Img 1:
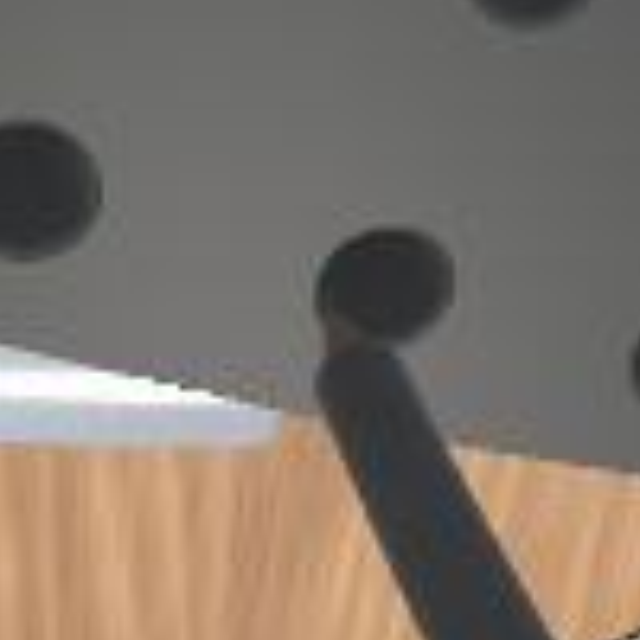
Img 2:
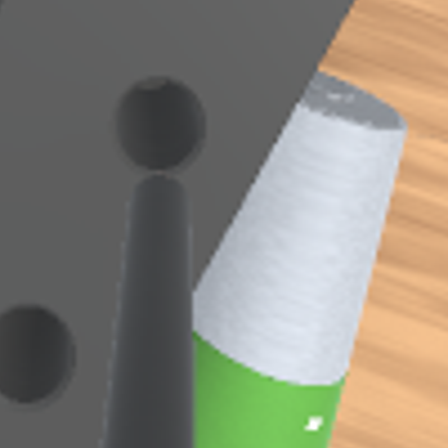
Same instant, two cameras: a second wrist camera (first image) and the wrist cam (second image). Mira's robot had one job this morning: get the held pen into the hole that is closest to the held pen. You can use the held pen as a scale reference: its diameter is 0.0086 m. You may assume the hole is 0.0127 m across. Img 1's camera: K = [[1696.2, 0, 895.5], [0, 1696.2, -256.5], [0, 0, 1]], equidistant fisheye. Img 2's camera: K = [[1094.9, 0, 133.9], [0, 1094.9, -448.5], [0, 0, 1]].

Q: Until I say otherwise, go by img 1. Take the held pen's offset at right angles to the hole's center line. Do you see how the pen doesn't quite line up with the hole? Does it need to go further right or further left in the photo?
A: It needs to go further right.

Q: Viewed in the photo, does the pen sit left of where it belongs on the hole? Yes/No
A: Yes

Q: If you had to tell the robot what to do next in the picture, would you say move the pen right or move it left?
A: I'd say move it right.

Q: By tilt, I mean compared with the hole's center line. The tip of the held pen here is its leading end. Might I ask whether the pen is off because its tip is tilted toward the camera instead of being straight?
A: No
